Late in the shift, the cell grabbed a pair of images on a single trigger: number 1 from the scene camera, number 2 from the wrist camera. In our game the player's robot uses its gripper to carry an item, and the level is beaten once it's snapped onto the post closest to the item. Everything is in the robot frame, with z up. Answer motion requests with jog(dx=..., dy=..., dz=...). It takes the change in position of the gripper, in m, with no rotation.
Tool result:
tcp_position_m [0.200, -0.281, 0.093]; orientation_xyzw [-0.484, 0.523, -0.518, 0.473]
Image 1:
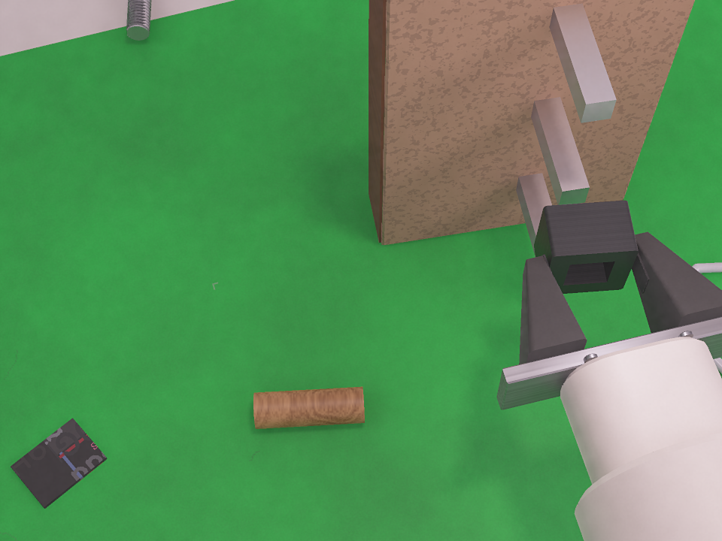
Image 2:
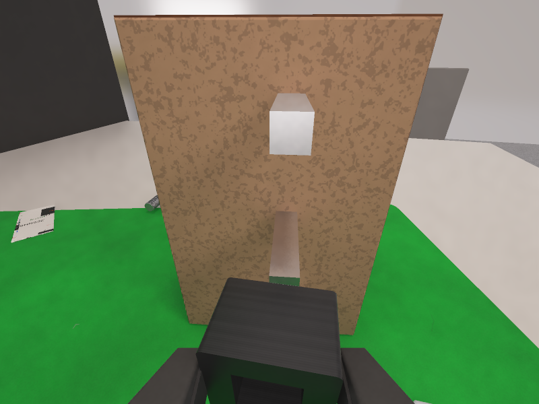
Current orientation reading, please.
[-0.484, 0.523, -0.518, 0.473]
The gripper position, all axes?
[0.200, -0.281, 0.093]
